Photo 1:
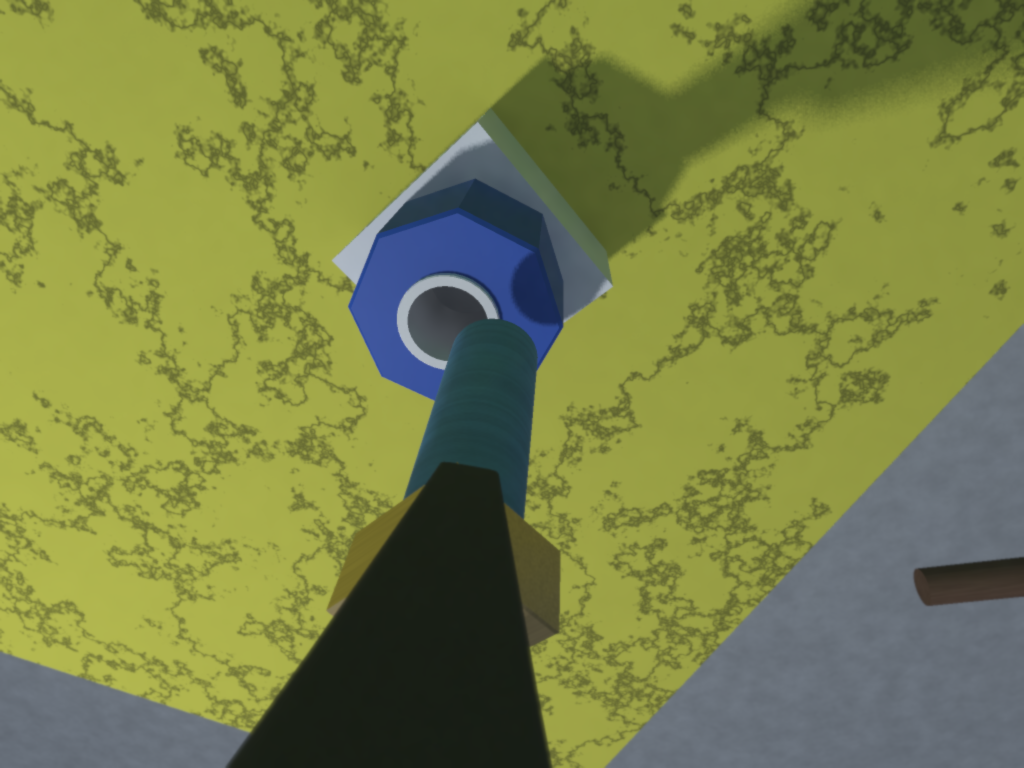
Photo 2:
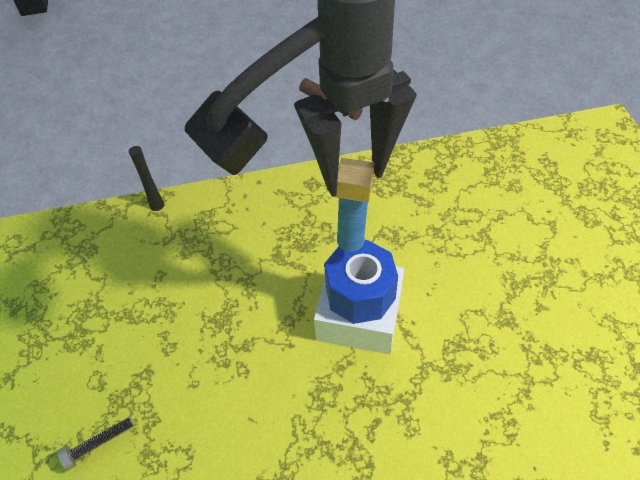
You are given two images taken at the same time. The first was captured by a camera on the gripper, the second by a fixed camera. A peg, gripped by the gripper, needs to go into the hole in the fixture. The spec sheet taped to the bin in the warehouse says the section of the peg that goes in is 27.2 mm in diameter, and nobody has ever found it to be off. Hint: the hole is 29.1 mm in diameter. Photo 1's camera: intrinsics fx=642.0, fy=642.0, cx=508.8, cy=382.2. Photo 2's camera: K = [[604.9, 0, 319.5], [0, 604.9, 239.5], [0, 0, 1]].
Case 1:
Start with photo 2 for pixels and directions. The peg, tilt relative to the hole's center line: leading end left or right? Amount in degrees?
left, 3 degrees
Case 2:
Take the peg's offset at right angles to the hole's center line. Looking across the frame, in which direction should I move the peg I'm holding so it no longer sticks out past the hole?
To the right.
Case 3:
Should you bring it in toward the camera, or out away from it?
In toward the camera
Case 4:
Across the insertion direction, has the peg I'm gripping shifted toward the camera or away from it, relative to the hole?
It has shifted away from the camera.
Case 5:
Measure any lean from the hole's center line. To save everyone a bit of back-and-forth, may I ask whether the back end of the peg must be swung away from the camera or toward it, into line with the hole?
Toward
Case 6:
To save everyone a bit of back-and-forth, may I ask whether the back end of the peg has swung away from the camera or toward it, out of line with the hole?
Away
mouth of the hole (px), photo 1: [447, 324]
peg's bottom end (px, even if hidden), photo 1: [495, 354]
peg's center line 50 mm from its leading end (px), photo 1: [475, 452]
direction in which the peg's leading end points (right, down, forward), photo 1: [0.08, -0.53, 0.84]
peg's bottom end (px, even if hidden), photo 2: [350, 242]
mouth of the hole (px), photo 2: [363, 268]
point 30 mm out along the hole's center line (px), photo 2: [363, 251]
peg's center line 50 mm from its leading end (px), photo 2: [352, 209]
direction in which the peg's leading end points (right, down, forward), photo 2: [-0.01, 0.62, 0.79]
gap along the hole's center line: 26.1 mm
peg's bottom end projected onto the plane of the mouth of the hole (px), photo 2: [350, 256]
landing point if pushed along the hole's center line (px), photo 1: [501, 321]
